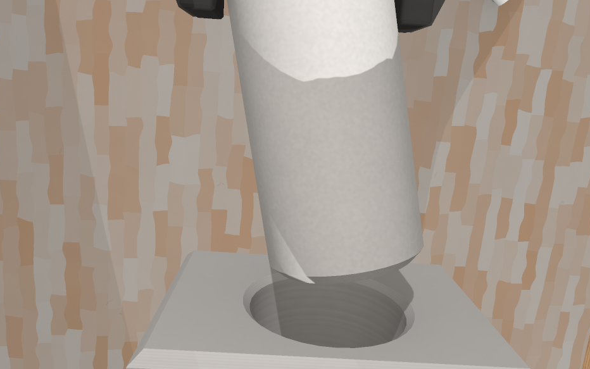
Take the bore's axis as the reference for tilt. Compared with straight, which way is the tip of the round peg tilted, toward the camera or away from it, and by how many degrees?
Toward the camera, 3°
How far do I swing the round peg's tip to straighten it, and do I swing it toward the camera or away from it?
3°, away from the camera
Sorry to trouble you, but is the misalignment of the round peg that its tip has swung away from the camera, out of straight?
No
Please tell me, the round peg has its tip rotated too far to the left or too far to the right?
Too far to the right.
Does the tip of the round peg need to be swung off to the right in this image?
No.
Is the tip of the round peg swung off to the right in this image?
Yes.
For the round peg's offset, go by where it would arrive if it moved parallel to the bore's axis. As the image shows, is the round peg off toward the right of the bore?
Yes
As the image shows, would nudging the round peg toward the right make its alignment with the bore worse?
Yes
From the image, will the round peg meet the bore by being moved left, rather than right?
Yes
